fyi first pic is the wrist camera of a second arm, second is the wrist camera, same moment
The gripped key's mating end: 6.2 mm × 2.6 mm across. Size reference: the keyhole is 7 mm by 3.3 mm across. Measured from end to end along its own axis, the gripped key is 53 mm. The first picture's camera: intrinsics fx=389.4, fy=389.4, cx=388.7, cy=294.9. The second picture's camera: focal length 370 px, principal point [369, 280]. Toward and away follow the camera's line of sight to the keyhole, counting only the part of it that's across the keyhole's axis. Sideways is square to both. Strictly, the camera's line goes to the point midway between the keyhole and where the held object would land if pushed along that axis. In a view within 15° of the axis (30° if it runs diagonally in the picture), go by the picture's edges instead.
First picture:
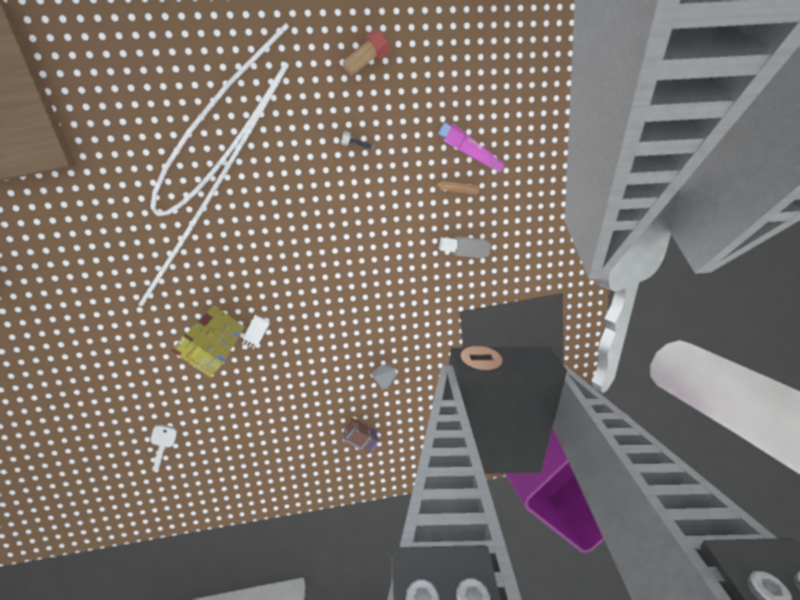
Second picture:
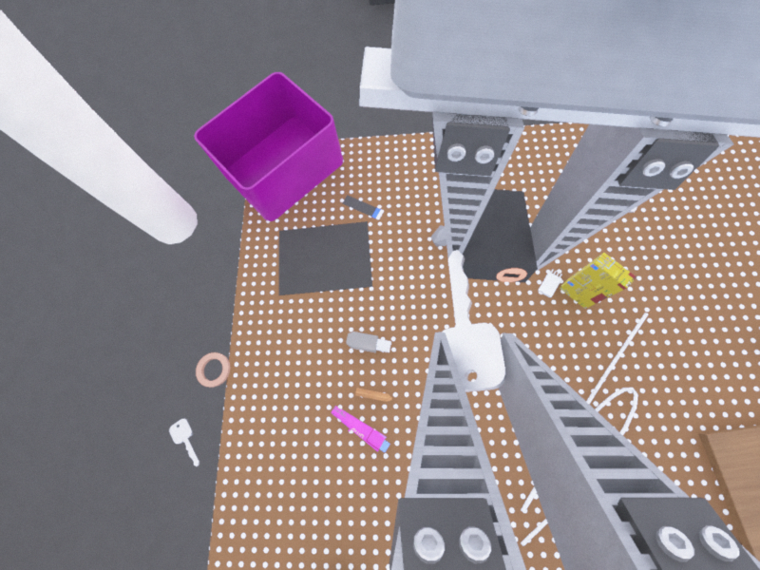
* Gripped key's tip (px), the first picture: [600, 388]
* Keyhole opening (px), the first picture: [481, 357]
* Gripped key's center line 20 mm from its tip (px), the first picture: [615, 324]
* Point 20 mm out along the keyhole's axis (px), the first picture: [489, 298]
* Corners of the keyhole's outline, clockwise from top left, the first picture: [468, 354], [491, 354], [494, 360], [471, 360]
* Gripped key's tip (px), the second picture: [456, 252]
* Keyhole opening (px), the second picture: [511, 275]
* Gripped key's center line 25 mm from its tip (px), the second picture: [463, 310]
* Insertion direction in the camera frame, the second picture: [0.06, -0.88, 0.47]
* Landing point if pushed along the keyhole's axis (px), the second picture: [456, 250]
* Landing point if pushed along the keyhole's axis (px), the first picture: [599, 391]
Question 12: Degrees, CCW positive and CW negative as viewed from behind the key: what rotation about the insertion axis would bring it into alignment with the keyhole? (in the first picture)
-29°
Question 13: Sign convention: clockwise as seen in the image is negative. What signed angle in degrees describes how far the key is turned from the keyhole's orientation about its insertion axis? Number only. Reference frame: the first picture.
29
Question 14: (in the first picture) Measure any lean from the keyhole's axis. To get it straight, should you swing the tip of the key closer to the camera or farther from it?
closer
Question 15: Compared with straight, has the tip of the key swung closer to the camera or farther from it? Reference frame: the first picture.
farther
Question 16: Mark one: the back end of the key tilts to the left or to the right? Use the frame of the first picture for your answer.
left
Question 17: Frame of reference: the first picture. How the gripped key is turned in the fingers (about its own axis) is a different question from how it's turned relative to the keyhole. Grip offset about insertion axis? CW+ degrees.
-29°
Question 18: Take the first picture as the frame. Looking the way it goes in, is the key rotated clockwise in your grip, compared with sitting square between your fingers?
No
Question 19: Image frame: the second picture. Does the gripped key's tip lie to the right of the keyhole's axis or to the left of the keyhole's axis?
Left
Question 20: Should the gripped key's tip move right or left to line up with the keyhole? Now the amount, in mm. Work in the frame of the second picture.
21 mm right
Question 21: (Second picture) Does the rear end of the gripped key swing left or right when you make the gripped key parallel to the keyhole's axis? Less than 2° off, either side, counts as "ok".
Left
